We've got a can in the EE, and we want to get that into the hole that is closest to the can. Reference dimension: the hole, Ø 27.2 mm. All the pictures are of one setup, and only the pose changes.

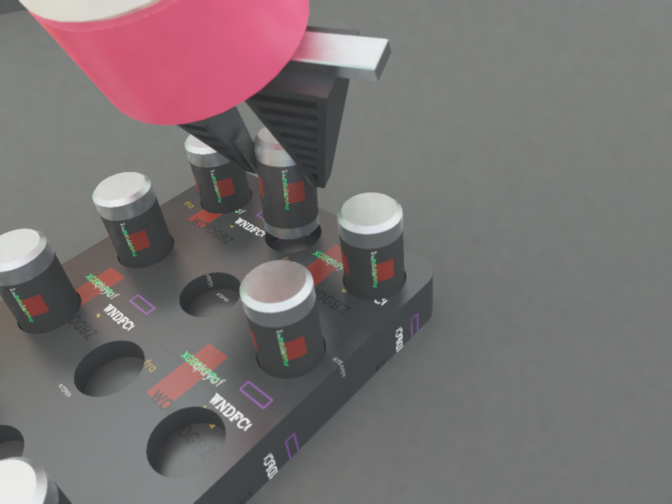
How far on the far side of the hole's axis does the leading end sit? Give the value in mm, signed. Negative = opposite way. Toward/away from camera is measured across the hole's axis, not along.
-0.5

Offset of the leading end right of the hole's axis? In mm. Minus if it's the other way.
0.1

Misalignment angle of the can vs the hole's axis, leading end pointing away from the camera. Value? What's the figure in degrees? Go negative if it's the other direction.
-5

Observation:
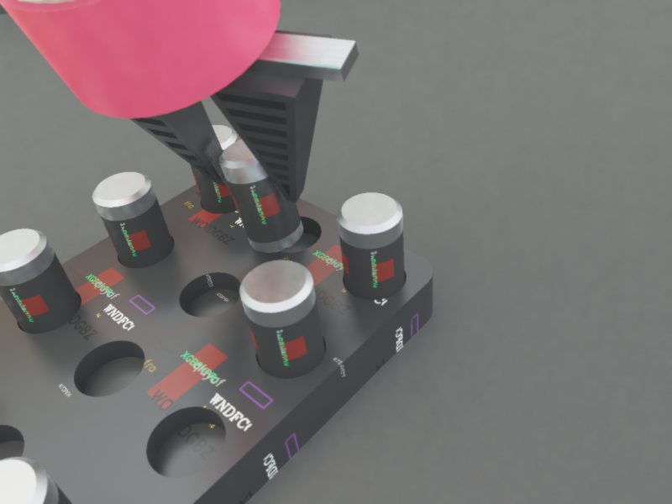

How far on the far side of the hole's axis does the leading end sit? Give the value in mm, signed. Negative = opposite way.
-4.8

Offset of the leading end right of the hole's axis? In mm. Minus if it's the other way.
-7.4

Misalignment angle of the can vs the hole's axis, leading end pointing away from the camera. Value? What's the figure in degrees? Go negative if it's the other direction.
-5

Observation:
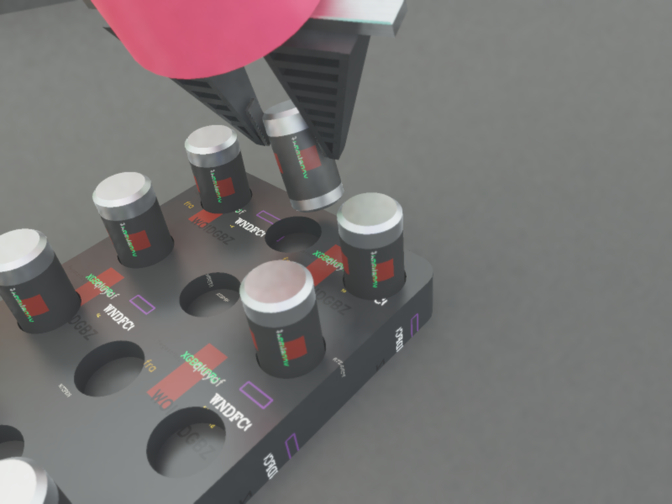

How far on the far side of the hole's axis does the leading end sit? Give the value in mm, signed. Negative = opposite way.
6.3

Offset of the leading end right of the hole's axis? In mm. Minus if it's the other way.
14.5

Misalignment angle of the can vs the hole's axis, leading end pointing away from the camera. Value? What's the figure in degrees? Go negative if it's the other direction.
-15
